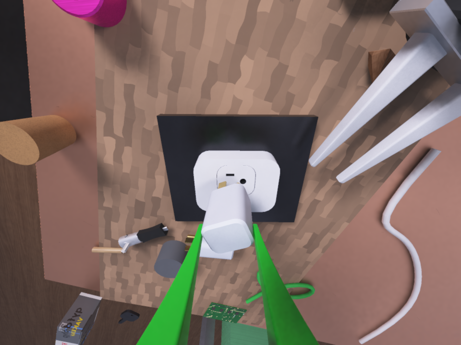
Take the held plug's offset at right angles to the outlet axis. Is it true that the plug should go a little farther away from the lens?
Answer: No
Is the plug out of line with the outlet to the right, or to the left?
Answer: left
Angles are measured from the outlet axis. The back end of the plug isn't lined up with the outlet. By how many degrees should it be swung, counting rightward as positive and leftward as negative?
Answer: +2.5°
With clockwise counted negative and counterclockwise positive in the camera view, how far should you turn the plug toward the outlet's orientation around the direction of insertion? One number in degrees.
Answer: -22.5°
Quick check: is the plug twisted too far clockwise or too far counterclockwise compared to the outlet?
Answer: counterclockwise
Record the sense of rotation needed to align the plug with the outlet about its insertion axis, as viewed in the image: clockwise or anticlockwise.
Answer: clockwise
